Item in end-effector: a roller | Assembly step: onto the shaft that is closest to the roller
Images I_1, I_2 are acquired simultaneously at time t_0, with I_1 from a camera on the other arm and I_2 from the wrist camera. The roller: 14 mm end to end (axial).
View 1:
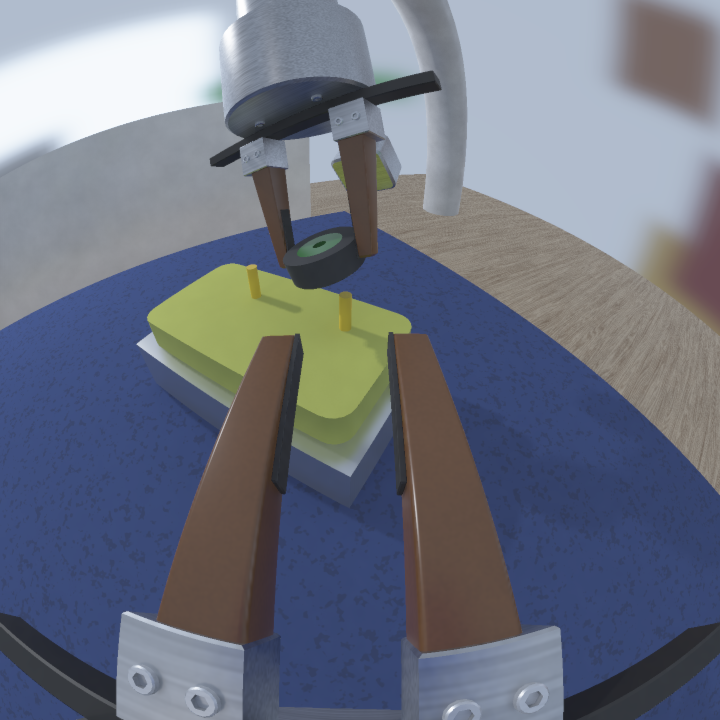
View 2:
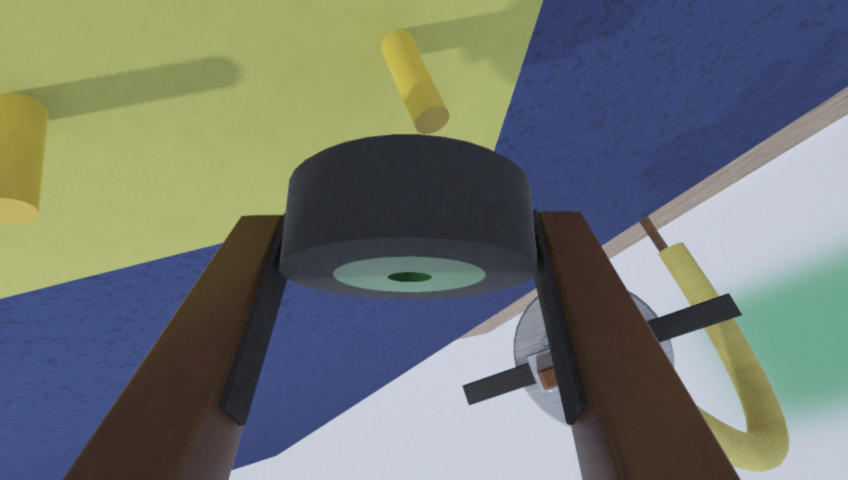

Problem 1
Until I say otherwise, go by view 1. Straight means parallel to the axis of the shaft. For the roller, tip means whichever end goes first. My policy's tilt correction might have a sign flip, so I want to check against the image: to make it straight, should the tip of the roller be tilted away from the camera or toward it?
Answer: The tip should be tilted away from the camera.
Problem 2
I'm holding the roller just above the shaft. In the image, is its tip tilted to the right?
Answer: Yes
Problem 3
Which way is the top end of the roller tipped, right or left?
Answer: It's tipped left.
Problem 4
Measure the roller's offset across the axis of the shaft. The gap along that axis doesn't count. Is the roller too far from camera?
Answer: Yes
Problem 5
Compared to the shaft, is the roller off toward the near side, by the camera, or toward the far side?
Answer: Toward the far side, 3.4 mm.
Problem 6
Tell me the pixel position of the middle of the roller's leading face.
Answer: (329, 268)
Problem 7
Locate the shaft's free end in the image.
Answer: (345, 294)
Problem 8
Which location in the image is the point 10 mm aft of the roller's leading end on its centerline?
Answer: (322, 250)
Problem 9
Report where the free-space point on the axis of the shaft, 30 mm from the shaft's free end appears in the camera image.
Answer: (346, 240)
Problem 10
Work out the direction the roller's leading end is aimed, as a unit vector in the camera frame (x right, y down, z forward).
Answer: [0.32, 0.70, 0.64]
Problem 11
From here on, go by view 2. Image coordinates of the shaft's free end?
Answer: (432, 120)
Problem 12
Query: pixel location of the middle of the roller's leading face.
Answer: (410, 196)
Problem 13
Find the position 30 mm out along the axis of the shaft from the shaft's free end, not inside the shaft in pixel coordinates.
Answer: (499, 265)
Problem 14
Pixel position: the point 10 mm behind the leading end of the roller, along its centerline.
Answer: (410, 255)
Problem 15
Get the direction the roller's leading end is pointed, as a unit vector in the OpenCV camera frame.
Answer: [0.00, -0.95, 0.32]
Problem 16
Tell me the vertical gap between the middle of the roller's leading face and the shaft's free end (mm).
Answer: 13.7 mm
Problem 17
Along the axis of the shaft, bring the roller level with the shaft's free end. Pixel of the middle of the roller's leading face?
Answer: (386, 135)
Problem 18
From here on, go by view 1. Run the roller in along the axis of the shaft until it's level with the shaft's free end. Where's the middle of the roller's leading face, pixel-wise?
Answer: (330, 291)
